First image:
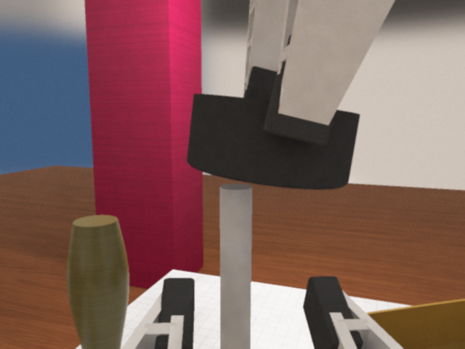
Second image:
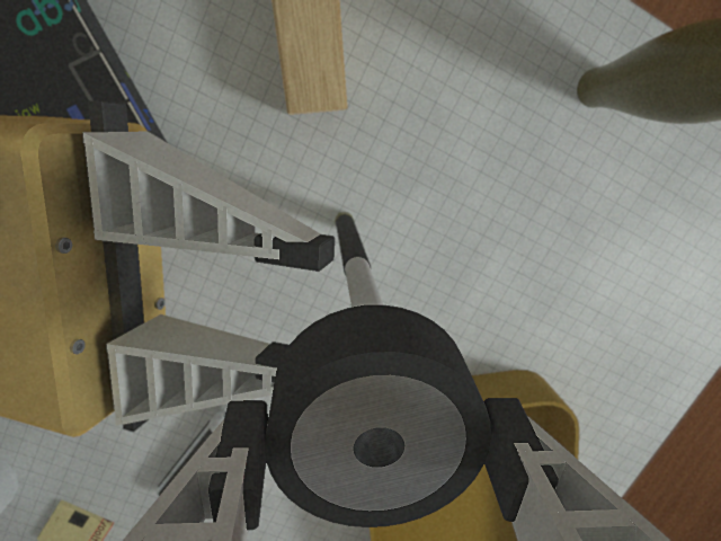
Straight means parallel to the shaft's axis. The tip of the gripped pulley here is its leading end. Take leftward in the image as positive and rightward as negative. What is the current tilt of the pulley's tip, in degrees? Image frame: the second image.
-3°

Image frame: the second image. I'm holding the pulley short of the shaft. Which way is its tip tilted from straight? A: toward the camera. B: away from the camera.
A

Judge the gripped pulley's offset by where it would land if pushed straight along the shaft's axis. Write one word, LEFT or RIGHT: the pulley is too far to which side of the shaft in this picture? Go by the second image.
LEFT

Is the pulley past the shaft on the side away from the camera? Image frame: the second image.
Yes
